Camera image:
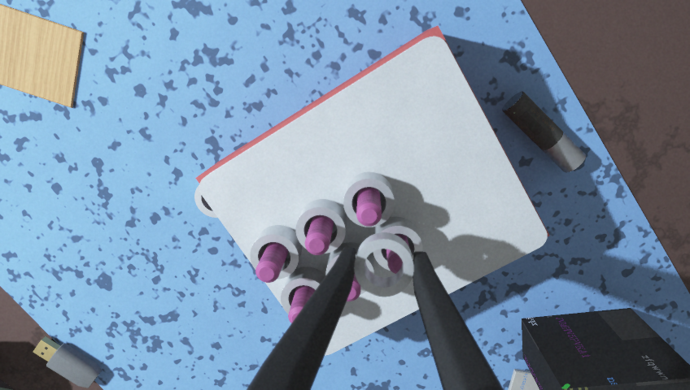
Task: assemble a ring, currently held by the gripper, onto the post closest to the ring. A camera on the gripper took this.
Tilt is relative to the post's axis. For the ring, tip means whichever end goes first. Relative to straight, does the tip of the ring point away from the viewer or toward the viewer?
away

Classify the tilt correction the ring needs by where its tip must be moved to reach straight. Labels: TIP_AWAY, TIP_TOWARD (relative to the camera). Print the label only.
TIP_TOWARD

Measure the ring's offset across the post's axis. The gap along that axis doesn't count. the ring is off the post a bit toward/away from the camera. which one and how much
toward, 6 mm

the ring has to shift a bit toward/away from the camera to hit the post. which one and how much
away, 6 mm

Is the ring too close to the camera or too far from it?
Too close

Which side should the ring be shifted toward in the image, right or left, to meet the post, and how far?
Right, 6 mm
